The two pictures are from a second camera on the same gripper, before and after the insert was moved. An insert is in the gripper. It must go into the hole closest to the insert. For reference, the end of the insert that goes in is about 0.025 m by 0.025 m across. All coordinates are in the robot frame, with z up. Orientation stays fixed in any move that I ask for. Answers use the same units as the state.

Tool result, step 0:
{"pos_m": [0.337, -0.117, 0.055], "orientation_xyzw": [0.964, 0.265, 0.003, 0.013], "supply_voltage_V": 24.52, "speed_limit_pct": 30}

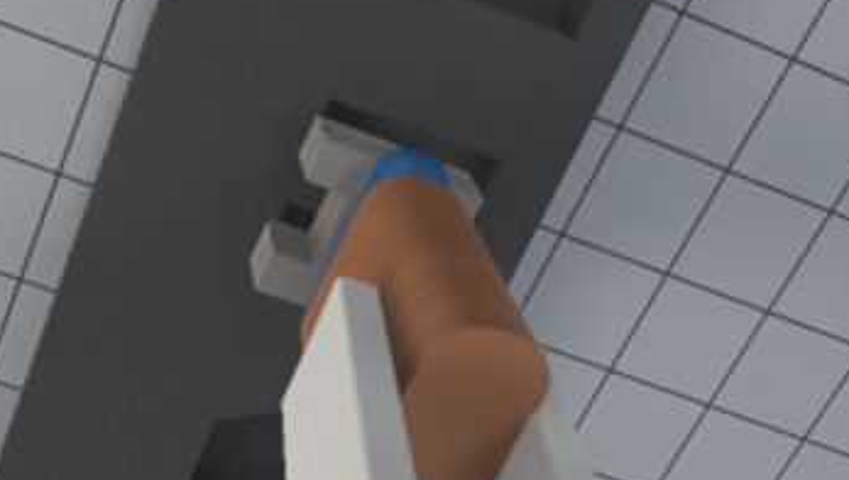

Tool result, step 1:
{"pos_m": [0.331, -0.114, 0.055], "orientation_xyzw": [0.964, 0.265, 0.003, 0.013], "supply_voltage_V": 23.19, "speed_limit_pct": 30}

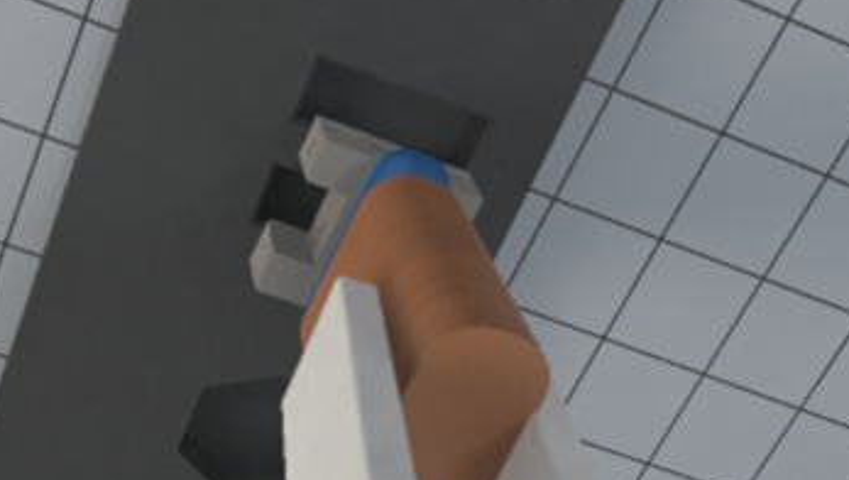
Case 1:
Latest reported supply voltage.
23.19 V
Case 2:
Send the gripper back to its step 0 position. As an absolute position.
[0.337, -0.117, 0.055]
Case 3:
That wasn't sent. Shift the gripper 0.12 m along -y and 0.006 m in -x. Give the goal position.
[0.325, -0.234, 0.055]
